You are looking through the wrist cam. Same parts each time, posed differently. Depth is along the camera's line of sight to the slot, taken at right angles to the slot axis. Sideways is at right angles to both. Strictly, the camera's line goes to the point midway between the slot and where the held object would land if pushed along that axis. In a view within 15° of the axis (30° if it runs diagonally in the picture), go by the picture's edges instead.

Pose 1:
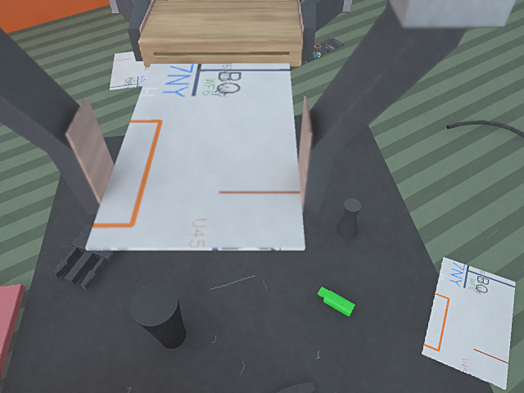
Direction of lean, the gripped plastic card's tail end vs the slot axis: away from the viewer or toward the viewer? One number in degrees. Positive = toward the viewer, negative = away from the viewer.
0.0
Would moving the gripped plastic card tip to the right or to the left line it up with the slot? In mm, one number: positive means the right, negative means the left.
0.0
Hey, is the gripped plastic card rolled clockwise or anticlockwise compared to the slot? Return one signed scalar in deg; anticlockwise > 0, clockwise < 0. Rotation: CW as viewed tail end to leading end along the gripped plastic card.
0.0
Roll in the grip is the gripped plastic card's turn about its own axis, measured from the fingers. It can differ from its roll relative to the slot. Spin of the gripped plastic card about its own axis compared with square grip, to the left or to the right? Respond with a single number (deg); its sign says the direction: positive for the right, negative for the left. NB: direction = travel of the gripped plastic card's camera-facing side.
0.0
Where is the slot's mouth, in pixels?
(221, 54)
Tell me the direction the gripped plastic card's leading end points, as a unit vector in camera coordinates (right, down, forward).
[0.00, -0.75, 0.66]

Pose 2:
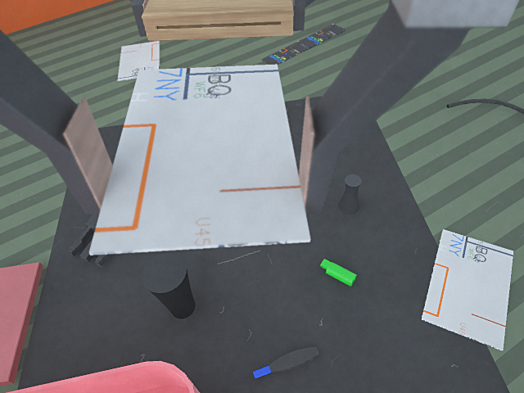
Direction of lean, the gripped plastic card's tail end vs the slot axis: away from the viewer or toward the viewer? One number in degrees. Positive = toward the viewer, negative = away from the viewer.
2.7
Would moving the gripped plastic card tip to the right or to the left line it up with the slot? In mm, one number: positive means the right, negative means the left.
1.2
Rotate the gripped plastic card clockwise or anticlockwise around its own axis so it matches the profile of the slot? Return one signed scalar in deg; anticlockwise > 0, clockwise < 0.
1.9
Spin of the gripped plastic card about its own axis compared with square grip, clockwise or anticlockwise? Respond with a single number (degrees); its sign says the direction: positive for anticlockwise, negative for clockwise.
0.1
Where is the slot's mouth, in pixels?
(218, 25)
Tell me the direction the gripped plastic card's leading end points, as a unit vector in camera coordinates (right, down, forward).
[-0.07, -0.73, 0.68]

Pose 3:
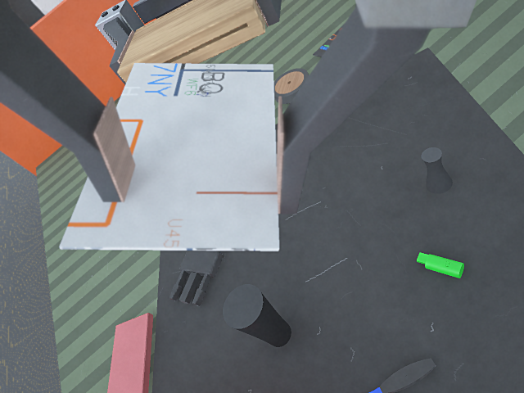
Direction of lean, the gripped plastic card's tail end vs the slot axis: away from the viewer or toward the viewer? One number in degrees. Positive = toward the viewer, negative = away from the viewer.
0.0
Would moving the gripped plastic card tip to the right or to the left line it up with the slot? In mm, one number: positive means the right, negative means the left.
-6.9
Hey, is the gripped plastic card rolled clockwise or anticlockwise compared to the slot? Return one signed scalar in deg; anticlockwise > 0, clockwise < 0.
-26.0
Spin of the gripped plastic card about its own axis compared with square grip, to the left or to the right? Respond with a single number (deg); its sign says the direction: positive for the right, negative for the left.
0.8
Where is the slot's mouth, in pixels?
(188, 53)
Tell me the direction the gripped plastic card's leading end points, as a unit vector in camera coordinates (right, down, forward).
[0.00, -0.75, 0.66]

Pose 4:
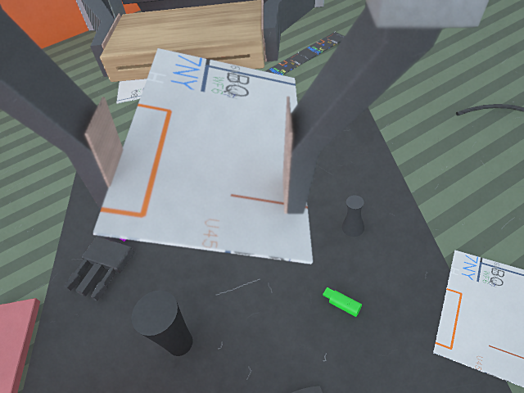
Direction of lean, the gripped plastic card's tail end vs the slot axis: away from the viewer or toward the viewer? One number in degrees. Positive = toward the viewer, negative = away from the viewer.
0.0
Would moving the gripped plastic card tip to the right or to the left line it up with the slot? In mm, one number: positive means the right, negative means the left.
-17.5
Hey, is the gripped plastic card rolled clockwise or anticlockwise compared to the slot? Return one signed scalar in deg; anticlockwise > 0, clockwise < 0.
-19.4
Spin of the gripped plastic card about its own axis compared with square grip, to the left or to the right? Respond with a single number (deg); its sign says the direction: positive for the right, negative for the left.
13.9
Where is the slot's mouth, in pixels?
(182, 62)
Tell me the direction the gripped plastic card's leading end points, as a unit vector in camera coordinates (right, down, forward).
[0.00, -0.75, 0.66]

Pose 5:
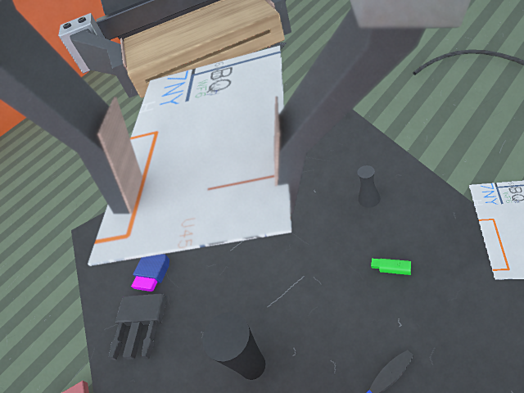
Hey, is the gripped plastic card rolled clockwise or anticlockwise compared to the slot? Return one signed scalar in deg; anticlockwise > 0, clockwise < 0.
1.9
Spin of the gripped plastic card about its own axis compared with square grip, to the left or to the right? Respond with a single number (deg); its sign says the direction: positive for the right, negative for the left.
-15.9
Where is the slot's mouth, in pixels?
(208, 56)
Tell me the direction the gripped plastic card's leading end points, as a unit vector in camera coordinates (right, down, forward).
[0.00, -0.75, 0.66]

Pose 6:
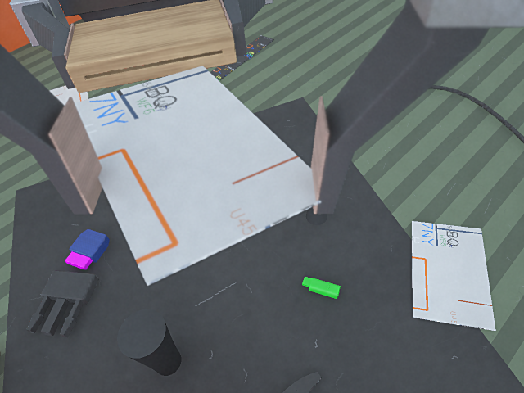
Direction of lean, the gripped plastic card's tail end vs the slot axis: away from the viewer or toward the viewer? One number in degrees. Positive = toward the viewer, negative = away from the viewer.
5.1
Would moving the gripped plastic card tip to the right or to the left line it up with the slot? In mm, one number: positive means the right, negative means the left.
6.6
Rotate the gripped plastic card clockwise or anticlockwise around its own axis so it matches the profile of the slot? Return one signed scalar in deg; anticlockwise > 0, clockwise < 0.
4.4
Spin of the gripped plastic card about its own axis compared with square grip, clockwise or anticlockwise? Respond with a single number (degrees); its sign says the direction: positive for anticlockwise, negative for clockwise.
1.0
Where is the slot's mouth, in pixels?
(155, 64)
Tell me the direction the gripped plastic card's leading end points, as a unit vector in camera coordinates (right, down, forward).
[-0.51, -0.60, 0.61]

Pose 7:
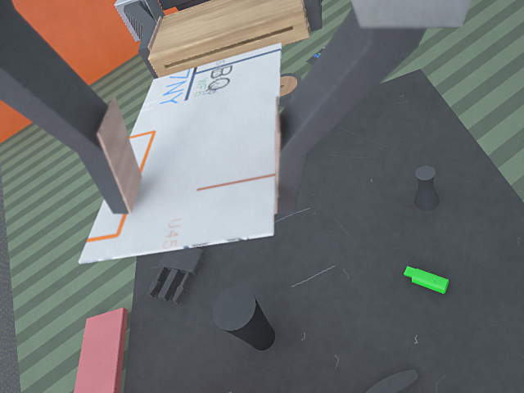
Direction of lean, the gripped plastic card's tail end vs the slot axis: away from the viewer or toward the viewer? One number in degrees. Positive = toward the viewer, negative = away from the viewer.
-1.4
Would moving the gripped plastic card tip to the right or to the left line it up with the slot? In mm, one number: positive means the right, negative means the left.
3.9
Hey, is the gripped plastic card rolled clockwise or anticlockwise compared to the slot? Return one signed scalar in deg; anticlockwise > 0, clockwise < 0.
1.0
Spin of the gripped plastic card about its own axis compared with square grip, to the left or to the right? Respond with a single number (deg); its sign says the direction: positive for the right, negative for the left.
-18.5
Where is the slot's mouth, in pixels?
(226, 48)
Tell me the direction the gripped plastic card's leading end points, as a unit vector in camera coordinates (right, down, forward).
[0.06, -0.75, 0.65]

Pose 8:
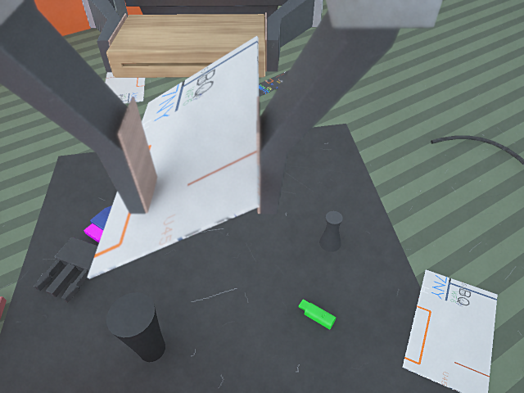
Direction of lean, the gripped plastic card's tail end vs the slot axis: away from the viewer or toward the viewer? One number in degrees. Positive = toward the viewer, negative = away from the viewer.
0.5
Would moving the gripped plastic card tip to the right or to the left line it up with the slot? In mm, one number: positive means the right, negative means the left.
-5.5
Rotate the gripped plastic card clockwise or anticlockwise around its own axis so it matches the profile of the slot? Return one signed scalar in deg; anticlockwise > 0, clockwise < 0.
-31.4
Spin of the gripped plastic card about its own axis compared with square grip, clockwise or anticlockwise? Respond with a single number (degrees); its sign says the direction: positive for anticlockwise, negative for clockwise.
31.4
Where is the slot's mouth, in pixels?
(187, 64)
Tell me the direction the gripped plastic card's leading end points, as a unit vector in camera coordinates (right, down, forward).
[-0.01, -0.71, 0.70]
